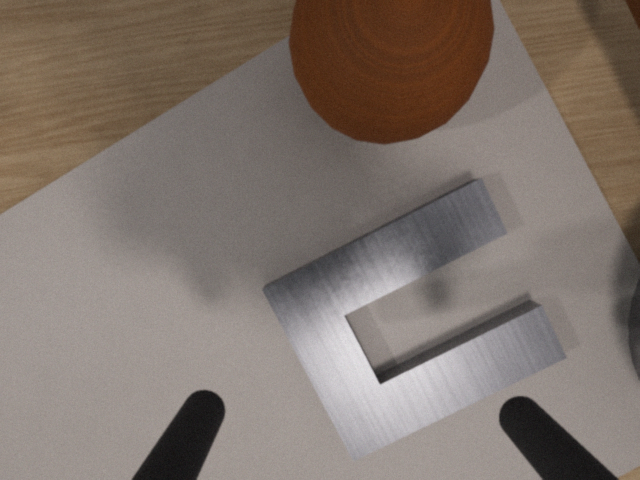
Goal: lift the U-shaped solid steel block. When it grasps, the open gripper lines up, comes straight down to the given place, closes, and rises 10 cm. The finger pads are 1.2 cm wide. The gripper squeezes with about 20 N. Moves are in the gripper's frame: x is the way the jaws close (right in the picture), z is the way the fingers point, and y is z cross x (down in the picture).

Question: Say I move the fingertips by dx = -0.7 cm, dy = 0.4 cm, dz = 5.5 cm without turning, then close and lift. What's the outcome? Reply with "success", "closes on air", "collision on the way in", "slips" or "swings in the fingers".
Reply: collision on the way in

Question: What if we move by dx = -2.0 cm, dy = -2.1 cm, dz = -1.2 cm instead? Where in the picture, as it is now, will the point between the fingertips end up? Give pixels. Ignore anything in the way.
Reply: [291, 355]

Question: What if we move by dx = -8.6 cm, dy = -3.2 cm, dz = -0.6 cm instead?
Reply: [45, 300]
